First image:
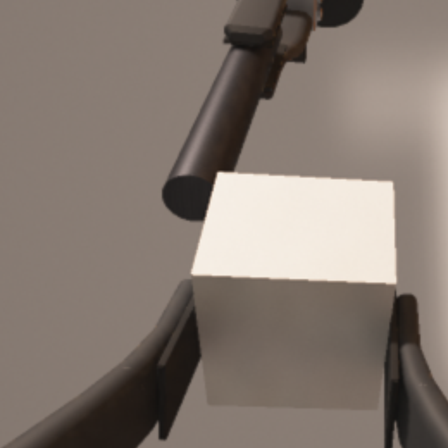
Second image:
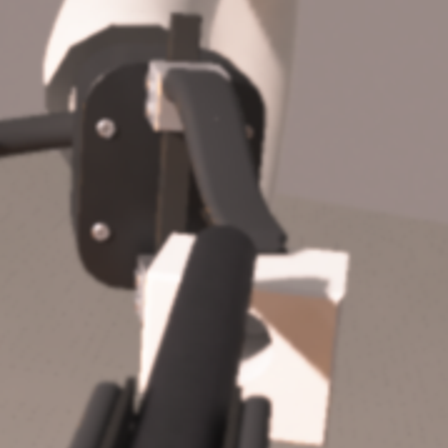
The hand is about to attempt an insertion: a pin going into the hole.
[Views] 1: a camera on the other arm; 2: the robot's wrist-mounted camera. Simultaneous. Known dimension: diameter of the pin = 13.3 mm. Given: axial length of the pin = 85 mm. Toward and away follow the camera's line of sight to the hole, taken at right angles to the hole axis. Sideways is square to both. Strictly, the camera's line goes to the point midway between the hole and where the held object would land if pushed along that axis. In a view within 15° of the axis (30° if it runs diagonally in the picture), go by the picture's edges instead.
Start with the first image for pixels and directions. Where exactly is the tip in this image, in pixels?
[191, 198]

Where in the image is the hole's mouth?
[287, 238]

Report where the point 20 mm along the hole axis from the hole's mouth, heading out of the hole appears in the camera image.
[295, 177]

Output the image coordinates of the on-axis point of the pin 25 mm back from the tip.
[218, 135]

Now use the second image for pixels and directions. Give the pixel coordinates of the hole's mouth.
[233, 345]

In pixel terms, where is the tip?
[223, 256]

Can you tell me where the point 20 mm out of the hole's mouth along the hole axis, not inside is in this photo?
[218, 388]

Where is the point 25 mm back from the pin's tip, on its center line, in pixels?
[210, 311]

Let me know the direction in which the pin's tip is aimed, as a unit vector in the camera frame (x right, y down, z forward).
[-0.01, -0.33, 0.95]

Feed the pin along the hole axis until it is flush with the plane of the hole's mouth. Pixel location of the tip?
[229, 244]

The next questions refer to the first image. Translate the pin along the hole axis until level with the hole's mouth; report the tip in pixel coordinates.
[184, 225]

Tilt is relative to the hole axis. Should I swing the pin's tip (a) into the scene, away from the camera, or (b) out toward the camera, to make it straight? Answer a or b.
a

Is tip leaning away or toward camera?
toward

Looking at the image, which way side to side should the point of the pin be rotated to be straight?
Right

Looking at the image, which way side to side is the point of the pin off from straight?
Left
